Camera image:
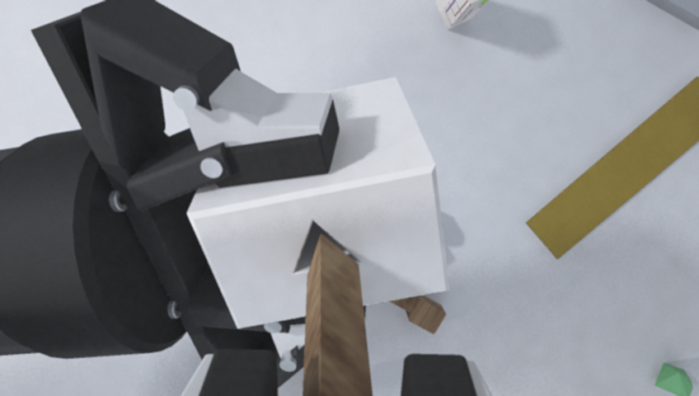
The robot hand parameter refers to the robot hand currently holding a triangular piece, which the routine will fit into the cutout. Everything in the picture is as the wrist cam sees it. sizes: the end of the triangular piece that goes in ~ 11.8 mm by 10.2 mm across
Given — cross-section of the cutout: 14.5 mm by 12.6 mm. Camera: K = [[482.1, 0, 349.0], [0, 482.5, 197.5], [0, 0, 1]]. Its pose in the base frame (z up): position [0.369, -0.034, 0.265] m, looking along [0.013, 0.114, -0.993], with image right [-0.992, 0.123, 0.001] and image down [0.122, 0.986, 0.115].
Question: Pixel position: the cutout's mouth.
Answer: [322, 252]
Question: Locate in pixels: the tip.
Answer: [328, 258]
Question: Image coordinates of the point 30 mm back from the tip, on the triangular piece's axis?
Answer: [331, 371]
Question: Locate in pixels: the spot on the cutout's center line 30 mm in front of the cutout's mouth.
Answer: [322, 364]
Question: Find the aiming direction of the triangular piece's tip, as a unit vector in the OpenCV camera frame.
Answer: [-0.05, -0.51, 0.86]
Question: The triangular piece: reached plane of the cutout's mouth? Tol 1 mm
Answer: yes
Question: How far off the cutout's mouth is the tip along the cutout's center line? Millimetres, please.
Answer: 0.1 mm
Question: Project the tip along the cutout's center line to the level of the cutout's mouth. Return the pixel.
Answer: [328, 257]
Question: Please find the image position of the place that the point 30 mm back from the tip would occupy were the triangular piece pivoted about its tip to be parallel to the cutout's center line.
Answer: [331, 371]
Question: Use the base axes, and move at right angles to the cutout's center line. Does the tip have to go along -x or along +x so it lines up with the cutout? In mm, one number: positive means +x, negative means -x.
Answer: 1.3
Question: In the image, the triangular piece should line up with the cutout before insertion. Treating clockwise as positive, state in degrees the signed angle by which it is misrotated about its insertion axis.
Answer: -2°
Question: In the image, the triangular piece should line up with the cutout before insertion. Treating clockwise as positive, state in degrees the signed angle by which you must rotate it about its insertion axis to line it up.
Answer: +2°
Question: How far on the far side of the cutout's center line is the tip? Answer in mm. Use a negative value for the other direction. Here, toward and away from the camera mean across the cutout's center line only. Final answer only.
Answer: 1.5
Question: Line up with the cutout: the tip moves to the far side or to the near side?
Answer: near side
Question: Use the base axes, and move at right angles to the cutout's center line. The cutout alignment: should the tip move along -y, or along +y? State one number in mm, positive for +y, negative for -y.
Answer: -1.5
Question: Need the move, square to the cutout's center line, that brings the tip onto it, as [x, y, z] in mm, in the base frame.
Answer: [1.3, -1.5, 0.7]
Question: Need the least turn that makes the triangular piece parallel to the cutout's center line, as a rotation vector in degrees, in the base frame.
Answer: [0, 0, 0]
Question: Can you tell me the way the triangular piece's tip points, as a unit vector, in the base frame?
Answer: [0.00, -0.41, -0.91]
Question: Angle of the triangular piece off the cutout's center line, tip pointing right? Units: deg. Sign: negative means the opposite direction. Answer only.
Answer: 0
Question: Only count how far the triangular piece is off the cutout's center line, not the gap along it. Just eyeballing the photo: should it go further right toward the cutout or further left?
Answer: It should go further left.
